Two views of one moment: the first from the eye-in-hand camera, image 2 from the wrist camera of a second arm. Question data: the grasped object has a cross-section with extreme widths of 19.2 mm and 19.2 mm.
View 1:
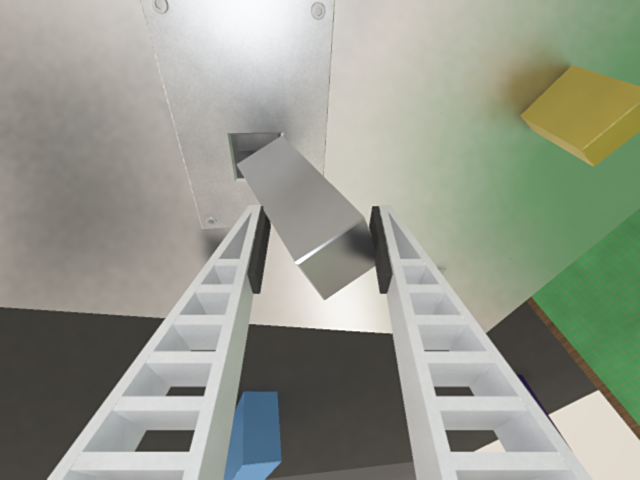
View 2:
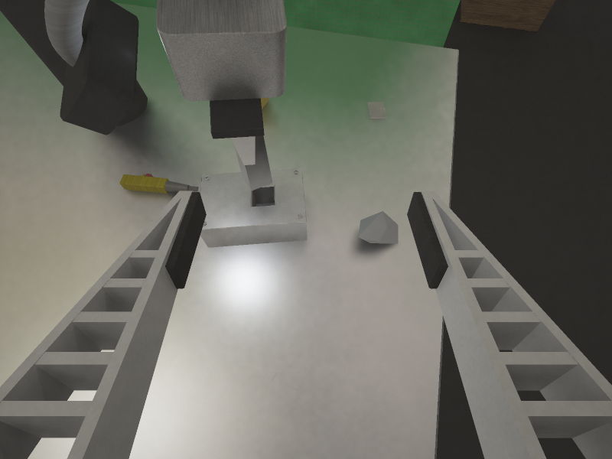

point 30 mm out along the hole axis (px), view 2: (258, 174)

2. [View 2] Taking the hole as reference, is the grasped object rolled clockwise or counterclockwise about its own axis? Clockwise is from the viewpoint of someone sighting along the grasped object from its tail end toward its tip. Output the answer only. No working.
counterclockwise

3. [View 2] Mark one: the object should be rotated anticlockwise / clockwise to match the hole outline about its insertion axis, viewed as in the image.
clockwise
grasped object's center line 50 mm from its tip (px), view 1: (332, 249)
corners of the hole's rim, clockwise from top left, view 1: (230, 135), (280, 134), (282, 177), (237, 179)

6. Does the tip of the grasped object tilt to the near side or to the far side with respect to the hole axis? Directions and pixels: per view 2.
near side

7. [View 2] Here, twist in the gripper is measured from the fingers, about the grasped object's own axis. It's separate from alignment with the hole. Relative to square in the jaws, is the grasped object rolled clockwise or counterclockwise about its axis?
counterclockwise
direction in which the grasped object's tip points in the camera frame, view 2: [0.08, 0.70, 0.71]
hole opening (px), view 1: (258, 158)
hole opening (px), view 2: (263, 195)
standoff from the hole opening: 14.8 mm

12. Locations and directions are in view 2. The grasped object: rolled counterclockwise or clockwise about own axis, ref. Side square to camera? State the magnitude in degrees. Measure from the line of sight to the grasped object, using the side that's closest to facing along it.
counterclockwise, 15.0 degrees

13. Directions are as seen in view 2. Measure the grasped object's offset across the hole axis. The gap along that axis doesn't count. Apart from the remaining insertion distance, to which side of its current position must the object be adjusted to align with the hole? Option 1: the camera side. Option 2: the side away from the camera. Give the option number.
1
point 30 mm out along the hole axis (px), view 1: (259, 198)
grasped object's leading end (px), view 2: (257, 181)
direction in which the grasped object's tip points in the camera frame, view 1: [-0.43, -0.58, 0.69]
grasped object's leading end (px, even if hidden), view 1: (271, 170)
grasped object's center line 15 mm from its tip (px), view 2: (254, 166)
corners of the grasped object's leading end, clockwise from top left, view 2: (243, 179), (263, 172), (272, 182), (251, 190)
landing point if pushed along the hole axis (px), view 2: (260, 191)
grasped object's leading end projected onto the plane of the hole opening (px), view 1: (269, 152)
